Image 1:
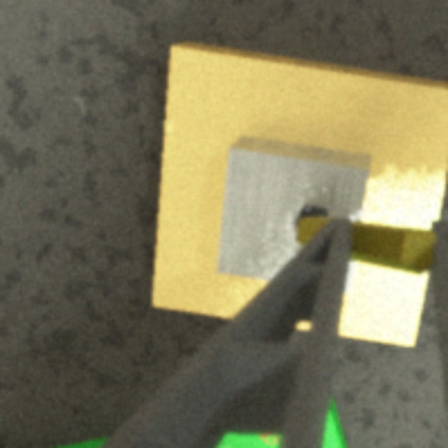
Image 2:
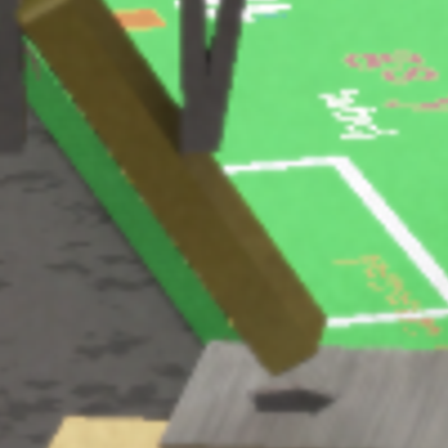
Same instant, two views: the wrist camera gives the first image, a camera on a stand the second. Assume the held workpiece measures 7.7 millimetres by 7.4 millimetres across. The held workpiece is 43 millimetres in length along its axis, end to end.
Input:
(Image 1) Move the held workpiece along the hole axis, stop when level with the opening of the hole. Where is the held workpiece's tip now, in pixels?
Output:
(312,226)

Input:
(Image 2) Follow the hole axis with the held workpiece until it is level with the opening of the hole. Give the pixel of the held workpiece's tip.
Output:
(296,394)

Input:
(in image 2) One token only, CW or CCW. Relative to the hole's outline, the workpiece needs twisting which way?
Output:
CW

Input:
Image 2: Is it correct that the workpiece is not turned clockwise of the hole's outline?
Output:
Yes

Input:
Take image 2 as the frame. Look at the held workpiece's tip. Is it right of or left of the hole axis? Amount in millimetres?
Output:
0 mm

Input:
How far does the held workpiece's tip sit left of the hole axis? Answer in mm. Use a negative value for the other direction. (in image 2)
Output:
0

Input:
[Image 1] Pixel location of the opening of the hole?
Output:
(313,222)

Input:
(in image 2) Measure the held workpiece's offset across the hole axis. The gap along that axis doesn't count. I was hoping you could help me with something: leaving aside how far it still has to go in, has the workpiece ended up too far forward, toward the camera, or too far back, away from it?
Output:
back

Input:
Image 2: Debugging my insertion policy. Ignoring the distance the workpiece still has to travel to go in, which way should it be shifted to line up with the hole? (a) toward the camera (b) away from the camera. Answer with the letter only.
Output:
a

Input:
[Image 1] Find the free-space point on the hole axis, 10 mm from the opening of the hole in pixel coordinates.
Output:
(308,237)

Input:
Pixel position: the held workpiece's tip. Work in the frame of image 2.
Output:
(295,350)

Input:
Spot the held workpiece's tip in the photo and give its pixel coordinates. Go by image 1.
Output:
(310,233)

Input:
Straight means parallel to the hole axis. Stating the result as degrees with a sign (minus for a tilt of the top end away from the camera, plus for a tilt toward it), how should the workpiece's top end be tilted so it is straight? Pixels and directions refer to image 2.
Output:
-14°

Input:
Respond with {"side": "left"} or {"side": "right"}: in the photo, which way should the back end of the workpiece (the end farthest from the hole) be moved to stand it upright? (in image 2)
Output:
{"side": "right"}

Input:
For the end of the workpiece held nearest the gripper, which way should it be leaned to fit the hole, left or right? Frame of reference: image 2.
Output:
right

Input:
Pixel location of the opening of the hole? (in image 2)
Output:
(292,398)

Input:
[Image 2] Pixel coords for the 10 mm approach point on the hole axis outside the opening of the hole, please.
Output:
(290,292)

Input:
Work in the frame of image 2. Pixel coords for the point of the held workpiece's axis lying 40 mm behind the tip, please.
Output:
(61,18)

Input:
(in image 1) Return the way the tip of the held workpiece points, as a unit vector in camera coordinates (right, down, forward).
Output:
[-0.46, -0.06, 0.88]

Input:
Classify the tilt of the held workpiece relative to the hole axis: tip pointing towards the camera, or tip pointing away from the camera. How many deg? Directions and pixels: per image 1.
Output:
away, 23°
